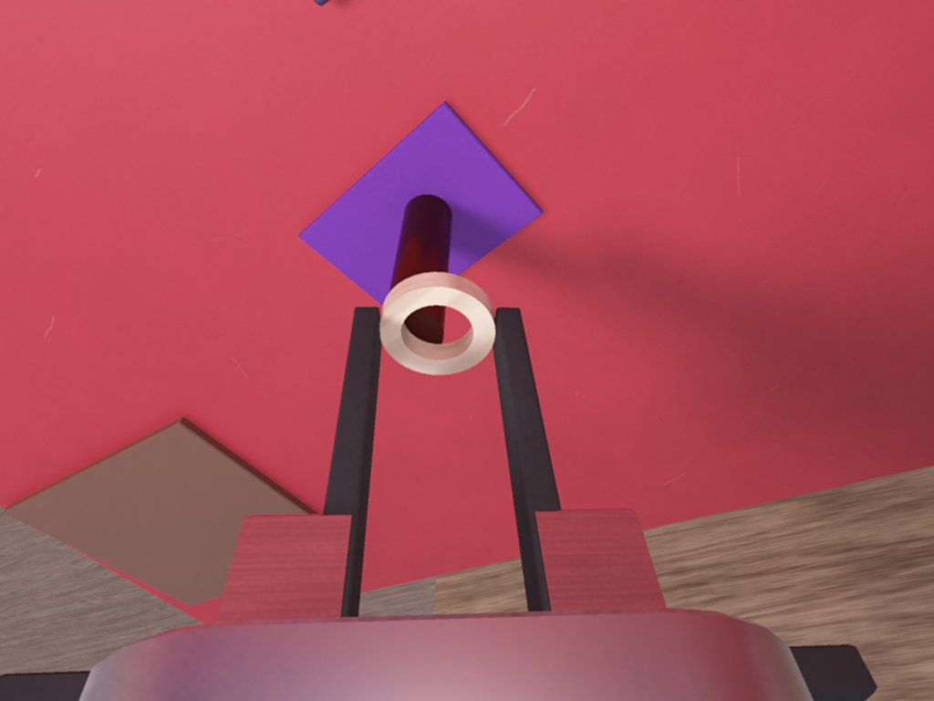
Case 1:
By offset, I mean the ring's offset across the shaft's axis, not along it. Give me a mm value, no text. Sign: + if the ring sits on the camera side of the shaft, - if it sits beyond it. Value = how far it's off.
6.1
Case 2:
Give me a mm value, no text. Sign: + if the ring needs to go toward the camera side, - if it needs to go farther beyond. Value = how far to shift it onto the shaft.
-6.1
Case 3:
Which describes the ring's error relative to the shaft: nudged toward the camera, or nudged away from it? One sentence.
It's nudged toward the camera.
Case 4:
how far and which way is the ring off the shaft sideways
5.4 mm right
